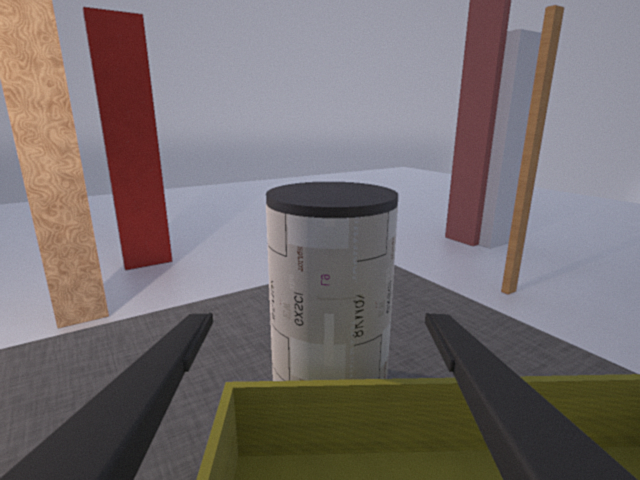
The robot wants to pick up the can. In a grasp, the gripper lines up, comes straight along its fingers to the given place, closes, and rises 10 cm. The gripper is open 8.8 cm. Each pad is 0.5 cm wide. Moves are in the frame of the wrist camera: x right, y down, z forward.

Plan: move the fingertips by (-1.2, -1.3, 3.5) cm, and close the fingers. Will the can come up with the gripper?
No

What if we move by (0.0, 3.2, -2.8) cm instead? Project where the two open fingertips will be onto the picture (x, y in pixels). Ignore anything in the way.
(190, 427) and (446, 428)

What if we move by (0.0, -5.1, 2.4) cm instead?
(227, 200) and (412, 200)

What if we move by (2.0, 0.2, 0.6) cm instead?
(262, 319) and (466, 319)

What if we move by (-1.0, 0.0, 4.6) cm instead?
(218, 300) and (383, 300)
